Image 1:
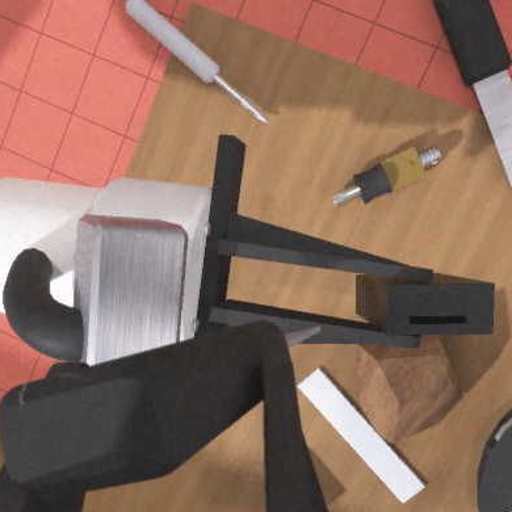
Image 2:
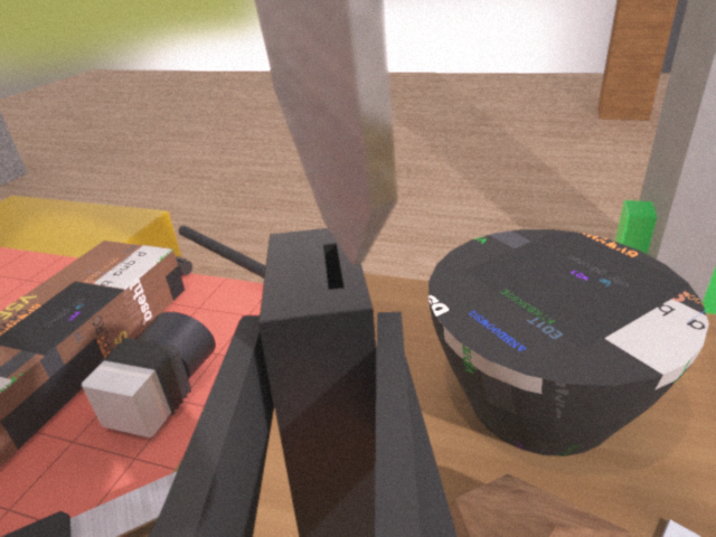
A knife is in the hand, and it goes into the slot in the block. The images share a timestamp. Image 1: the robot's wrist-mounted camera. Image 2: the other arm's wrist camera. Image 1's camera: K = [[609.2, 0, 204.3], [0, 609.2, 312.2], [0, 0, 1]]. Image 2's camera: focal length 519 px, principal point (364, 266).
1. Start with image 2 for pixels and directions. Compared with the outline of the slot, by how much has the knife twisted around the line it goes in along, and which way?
Anticlockwise, 16°.
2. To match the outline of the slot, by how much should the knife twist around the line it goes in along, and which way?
Clockwise, 16°.
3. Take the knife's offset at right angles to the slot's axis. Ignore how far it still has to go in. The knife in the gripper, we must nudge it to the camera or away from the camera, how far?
Away from the camera, 47 mm.
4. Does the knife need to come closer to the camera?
No.
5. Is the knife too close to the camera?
Yes.
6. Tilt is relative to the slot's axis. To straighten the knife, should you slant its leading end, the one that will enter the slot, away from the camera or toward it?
toward
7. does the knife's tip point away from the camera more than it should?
yes
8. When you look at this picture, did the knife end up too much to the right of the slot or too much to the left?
right
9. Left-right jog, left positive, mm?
1 mm
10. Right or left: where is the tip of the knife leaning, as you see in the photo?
right
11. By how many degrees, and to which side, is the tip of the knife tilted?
3° to the right
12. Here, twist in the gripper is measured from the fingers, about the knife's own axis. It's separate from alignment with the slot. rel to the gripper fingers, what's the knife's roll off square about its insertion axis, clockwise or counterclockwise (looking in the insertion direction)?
counterclockwise
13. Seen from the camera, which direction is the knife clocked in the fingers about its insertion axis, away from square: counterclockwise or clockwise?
counterclockwise
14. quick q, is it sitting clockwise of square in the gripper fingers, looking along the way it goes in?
no
